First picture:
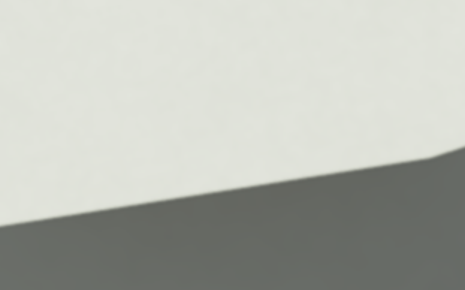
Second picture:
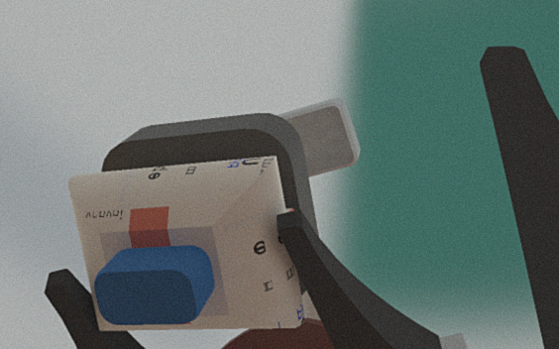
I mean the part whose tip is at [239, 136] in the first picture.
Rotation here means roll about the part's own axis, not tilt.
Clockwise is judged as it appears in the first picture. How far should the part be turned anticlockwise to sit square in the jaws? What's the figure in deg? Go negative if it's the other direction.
-8.5
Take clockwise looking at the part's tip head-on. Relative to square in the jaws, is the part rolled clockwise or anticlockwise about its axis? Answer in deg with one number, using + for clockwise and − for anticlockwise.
8.5
